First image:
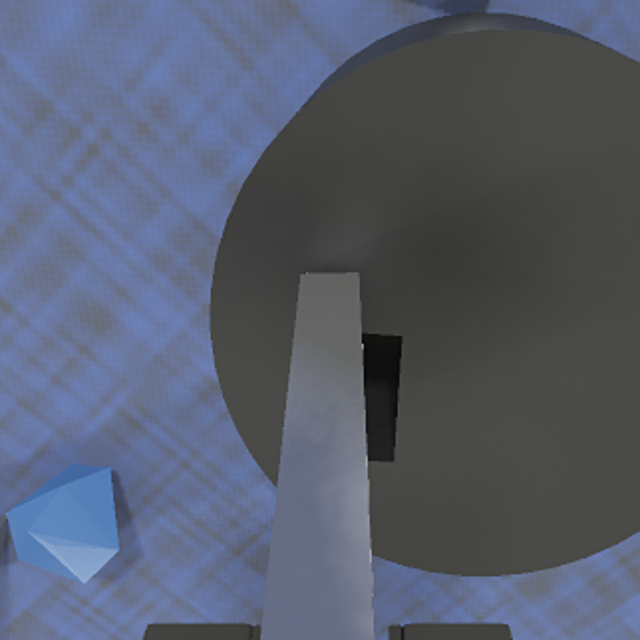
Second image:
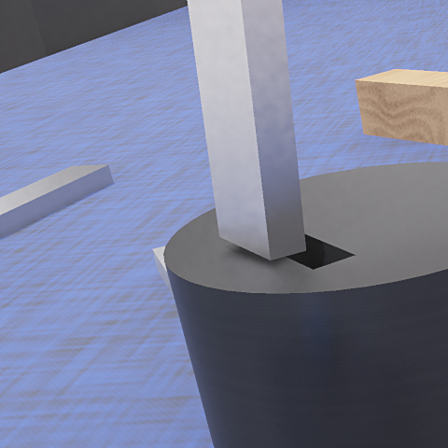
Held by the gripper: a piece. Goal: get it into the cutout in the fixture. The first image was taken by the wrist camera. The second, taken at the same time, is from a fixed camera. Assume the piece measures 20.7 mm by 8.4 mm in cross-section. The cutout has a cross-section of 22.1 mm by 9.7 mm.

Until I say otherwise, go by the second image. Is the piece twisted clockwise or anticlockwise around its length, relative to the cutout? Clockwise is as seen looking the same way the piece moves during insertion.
Anticlockwise
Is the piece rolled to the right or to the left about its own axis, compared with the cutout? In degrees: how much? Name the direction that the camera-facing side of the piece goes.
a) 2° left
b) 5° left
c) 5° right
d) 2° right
c
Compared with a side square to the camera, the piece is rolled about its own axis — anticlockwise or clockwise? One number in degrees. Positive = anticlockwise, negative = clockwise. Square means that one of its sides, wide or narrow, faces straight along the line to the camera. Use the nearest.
29
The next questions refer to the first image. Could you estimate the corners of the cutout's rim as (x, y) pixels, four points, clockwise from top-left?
(338, 331), (402, 336), (393, 462), (335, 458)
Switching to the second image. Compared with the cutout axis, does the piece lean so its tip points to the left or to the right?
Left
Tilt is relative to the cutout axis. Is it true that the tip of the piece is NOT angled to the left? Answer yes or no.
no
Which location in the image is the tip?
(261, 243)
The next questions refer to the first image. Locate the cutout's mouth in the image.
(367, 399)
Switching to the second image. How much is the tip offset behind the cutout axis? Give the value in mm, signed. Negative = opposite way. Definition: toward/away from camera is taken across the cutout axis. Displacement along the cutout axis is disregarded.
7.0
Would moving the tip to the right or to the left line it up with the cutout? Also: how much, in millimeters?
Right, 8.9 mm
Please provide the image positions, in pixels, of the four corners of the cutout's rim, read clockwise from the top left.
(263, 246), (303, 233), (355, 255), (313, 269)
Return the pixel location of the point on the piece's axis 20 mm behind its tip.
(250, 148)
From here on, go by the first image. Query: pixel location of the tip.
(334, 340)
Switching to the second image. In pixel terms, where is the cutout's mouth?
(308, 250)
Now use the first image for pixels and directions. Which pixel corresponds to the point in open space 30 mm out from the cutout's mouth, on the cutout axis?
(355, 497)
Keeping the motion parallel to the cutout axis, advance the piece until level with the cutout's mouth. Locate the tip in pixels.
(334, 337)
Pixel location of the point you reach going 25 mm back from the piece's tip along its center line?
(332, 420)
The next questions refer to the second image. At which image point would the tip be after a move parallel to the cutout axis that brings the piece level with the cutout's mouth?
(262, 248)
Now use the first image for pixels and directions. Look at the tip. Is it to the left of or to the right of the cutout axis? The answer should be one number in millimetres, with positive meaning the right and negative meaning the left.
-6.7
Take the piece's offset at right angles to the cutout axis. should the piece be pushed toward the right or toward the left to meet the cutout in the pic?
toward the right
